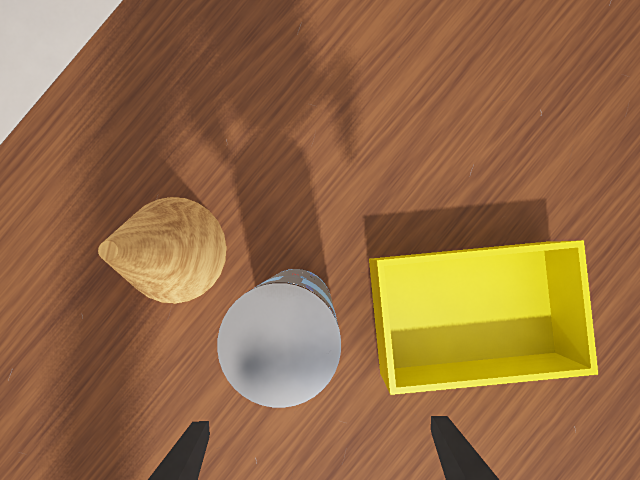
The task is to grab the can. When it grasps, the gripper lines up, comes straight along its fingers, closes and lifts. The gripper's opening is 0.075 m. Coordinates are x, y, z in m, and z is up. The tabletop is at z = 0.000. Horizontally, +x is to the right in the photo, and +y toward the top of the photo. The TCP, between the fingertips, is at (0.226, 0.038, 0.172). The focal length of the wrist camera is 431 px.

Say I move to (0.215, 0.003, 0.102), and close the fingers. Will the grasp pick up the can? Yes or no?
No

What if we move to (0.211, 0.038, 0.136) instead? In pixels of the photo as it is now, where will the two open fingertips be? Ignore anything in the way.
(195, 392) and (373, 388)

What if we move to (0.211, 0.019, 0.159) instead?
(176, 466) and (381, 461)
